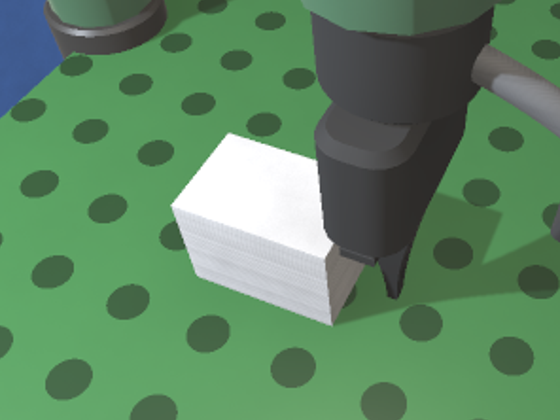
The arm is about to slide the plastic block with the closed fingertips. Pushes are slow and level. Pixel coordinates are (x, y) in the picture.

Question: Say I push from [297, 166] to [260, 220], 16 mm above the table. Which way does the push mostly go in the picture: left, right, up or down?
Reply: down

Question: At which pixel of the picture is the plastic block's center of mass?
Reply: [280, 229]

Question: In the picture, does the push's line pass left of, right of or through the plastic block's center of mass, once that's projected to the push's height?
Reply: Left of it

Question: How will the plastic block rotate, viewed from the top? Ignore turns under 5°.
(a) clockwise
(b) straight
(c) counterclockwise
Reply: c
